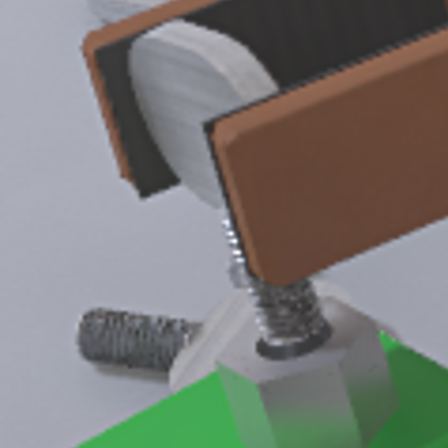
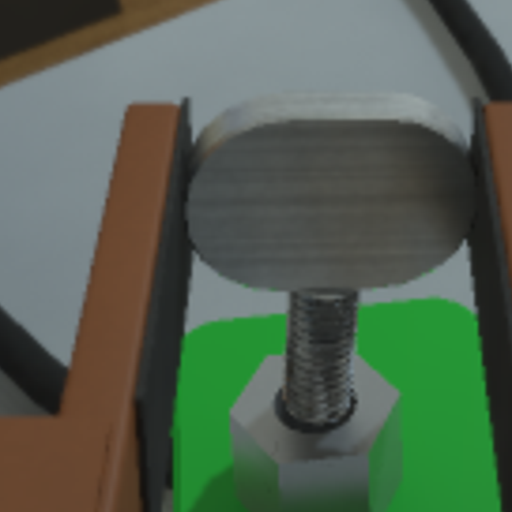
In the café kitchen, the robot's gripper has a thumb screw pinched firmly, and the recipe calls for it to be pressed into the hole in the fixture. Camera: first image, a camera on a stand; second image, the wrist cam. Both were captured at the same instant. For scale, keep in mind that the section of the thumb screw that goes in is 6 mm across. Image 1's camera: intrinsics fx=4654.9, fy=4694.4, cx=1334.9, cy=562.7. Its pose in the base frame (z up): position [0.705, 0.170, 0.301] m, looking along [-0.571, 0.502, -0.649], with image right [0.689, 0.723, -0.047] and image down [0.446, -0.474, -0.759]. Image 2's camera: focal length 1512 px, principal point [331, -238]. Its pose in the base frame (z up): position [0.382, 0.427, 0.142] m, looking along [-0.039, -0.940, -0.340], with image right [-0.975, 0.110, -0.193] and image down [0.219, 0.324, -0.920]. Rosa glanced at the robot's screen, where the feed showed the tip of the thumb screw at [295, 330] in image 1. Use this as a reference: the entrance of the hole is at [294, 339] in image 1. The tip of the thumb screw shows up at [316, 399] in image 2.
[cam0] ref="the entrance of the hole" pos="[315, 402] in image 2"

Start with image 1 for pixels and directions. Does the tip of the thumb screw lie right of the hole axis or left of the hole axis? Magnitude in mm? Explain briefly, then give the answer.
Leading end at [295, 330], hole at [294, 339]
Gap along the axis ≈ 0.6 mm
Pushed straight in, it lands at [297, 336]
Its miss has a component of 3.5 px right
Scale that way ≈ 11.27 px/mm
Offset = 3.5 / 11.27 = 0.3 mm
Final answer: right, 0.3 mm
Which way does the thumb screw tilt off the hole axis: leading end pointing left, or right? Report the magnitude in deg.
right, 2°
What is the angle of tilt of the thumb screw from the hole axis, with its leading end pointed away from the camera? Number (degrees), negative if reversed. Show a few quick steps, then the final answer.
If it were straight, the thumb screw would be seen about 62° from end-on
It's seen about 68° from end-on
Its rear end leans 68 - 62 = 6° away from the camera, so its leading end points toward the camera
Final answer: -6
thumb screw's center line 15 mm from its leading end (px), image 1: [241, 181]
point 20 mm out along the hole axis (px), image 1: [231, 145]
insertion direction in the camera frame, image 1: [0.15, 0.82, 0.55]
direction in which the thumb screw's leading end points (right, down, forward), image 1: [0.21, 0.85, 0.48]
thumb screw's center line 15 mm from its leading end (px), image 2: [326, 253]
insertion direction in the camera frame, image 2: [0.04, 0.94, 0.33]
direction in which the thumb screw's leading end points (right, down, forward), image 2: [-0.06, 0.94, 0.33]
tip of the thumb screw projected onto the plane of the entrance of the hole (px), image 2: [317, 405]
